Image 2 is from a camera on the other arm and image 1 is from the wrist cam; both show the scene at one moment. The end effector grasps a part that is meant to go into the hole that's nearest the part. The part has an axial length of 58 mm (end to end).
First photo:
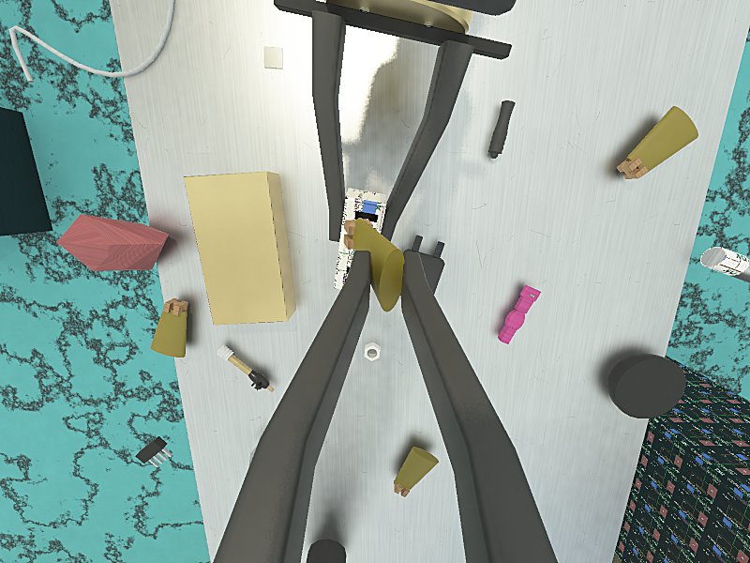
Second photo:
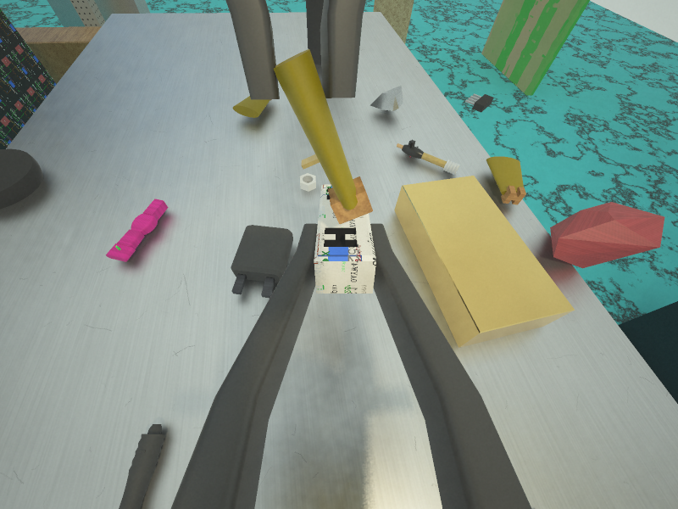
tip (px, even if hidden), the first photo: (355, 230)
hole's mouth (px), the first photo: (365, 223)
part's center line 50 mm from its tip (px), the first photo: (385, 273)
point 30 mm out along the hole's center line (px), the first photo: (363, 242)
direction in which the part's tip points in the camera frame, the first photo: [-0.34, -0.54, 0.77]
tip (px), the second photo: (353, 209)
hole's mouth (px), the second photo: (340, 236)
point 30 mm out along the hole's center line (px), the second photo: (341, 175)
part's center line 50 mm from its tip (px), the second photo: (302, 85)
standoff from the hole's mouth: 14.6 mm
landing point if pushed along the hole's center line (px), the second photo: (352, 237)
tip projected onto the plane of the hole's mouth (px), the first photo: (356, 221)
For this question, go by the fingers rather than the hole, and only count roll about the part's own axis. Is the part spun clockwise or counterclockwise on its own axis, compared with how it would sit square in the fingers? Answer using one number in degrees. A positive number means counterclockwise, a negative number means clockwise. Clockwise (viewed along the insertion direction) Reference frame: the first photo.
-4.4
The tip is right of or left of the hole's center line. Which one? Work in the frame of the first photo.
left
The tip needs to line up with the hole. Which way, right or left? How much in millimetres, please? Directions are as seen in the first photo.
right, 5.7 mm
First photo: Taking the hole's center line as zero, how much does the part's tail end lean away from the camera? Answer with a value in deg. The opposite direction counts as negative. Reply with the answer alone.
0.7
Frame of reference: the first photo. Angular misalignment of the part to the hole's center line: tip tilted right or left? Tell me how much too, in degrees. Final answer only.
left, 21.7°
